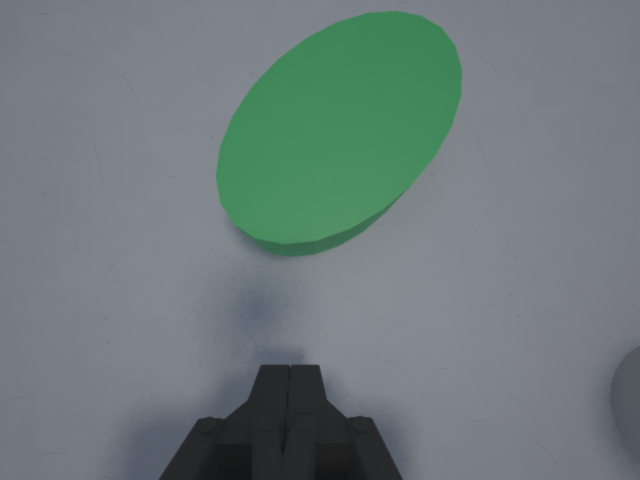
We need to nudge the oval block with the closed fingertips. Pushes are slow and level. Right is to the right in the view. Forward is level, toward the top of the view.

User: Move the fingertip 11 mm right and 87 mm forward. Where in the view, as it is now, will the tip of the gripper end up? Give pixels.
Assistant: (321, 146)

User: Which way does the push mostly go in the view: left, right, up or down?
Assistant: up

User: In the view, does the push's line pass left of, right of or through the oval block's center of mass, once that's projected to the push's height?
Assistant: Left of it

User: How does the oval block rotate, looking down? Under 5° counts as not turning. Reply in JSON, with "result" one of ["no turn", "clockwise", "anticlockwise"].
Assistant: {"result": "clockwise"}
